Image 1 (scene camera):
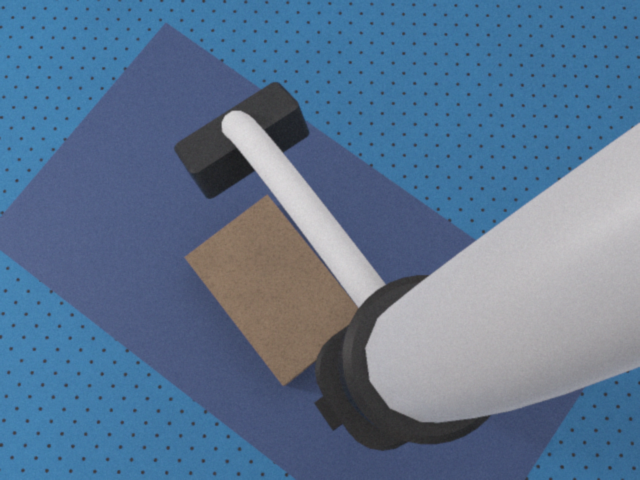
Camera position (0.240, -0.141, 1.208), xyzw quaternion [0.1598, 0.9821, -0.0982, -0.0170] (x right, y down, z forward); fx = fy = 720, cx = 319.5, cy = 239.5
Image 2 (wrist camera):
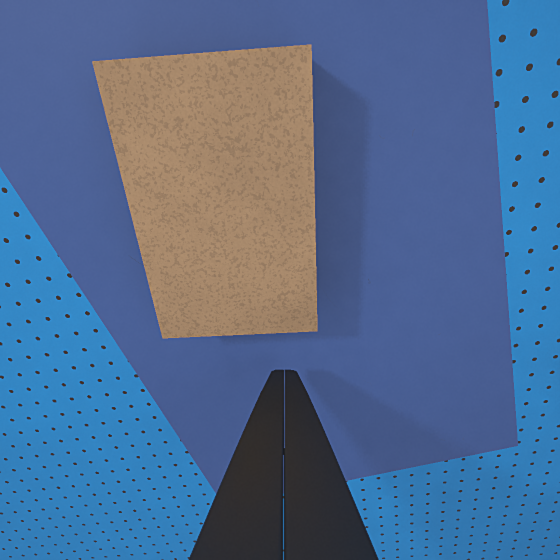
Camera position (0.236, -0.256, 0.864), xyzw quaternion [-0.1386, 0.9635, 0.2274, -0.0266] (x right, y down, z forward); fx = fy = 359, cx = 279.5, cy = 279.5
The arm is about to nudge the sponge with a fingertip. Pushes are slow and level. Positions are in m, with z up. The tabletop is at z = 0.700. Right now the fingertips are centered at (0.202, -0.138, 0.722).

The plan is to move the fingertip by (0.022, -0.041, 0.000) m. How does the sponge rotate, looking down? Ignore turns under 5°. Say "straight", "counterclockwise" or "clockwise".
straight
